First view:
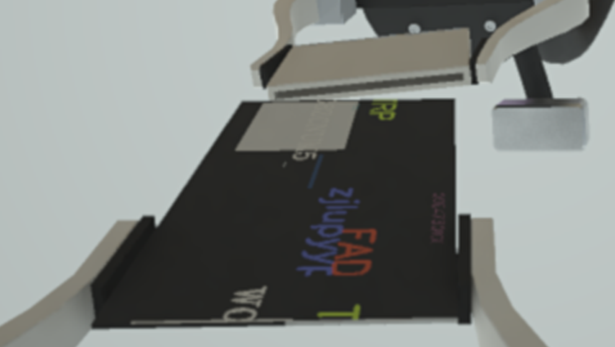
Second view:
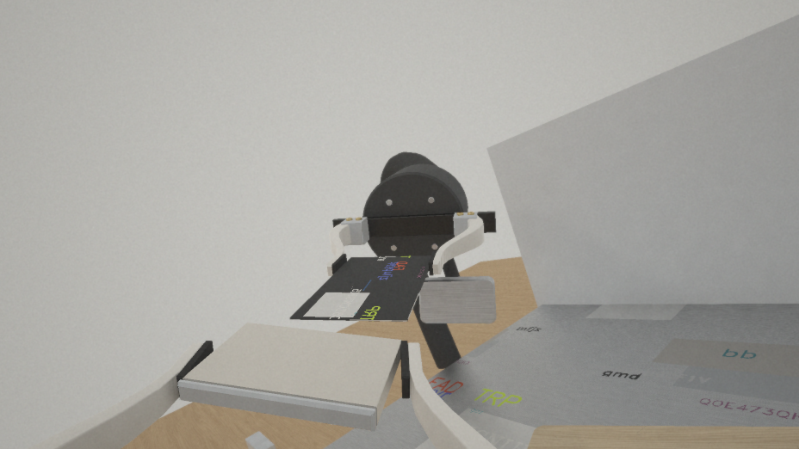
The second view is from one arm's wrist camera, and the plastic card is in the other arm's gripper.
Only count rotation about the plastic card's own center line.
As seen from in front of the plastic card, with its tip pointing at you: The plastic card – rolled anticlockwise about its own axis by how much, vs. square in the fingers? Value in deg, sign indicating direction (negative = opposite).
0
